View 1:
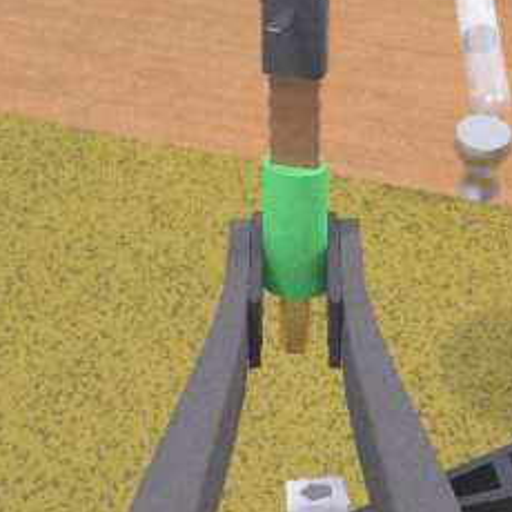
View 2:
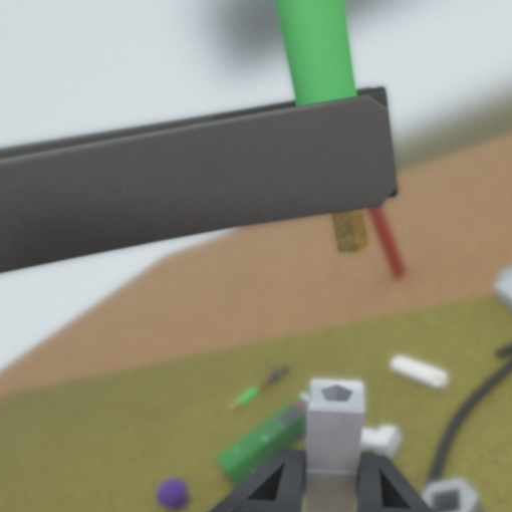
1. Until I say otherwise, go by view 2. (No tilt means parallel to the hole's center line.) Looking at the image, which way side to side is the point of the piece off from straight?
Right
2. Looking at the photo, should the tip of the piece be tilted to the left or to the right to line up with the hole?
To the left.
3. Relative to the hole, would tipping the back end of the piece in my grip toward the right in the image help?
Yes
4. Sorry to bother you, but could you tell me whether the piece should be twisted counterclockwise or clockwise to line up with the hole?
Counterclockwise
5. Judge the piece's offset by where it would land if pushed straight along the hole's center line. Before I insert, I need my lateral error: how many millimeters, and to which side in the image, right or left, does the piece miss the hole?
0.7 mm, right
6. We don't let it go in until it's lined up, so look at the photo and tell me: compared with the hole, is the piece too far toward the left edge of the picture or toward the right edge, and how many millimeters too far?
Toward the right edge, 0.7 mm
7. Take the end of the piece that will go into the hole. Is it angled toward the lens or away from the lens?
Away from the lens
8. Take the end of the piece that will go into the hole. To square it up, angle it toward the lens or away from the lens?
Toward the lens
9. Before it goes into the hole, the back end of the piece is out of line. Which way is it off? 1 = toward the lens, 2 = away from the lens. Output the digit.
1
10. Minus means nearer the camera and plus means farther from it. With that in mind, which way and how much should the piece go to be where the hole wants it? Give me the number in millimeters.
-1.7 mm
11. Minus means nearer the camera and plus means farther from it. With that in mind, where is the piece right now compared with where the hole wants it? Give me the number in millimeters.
+1.7 mm
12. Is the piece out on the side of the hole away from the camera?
Yes
